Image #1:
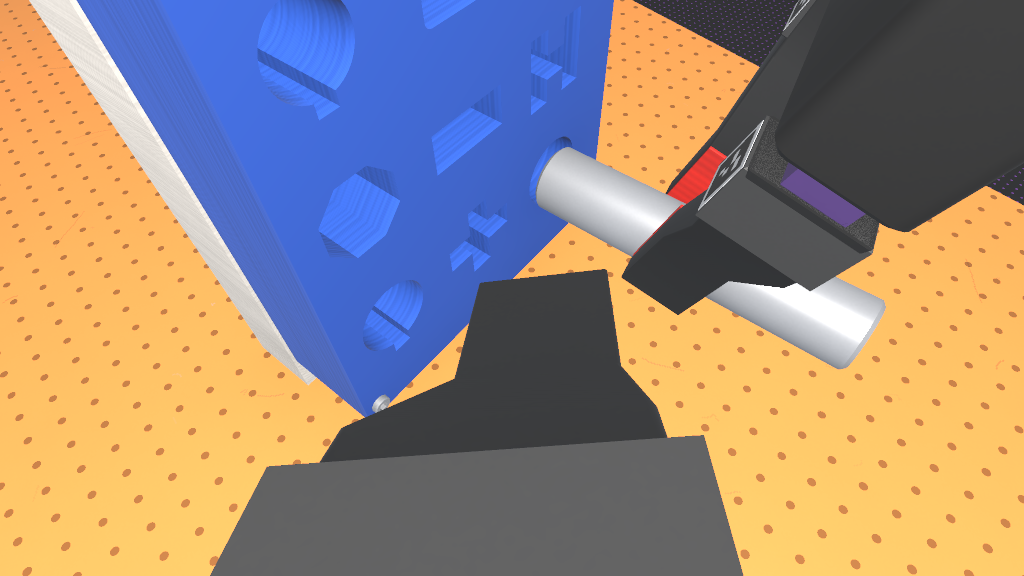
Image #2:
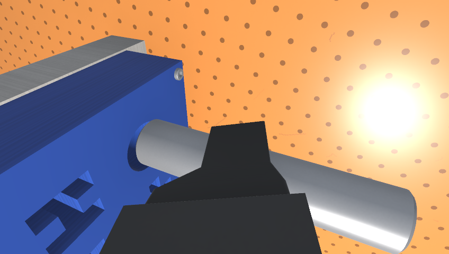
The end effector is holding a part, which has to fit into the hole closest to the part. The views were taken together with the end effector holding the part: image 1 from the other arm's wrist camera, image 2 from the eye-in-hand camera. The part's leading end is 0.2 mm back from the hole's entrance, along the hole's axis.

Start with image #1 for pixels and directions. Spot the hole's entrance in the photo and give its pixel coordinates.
(551, 170)

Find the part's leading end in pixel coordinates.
(553, 176)

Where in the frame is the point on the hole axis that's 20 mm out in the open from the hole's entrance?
(599, 195)

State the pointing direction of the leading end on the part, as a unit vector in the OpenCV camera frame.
[-0.78, -0.49, 0.39]

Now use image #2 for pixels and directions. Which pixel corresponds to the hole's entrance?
(146, 146)

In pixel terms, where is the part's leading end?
(150, 141)

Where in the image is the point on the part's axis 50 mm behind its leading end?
(244, 171)

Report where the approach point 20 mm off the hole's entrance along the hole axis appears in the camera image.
(180, 157)

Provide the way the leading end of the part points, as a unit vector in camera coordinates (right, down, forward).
[-0.91, -0.24, 0.33]

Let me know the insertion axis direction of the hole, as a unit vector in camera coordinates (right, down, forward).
[-0.91, -0.24, 0.33]

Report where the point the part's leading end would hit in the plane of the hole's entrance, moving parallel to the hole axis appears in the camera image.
(149, 141)

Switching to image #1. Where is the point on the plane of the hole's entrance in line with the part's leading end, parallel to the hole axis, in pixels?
(552, 176)

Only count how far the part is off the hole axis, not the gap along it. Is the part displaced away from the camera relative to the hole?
Yes

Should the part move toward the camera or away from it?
toward

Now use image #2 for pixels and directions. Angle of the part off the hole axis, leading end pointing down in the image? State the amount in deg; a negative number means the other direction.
0
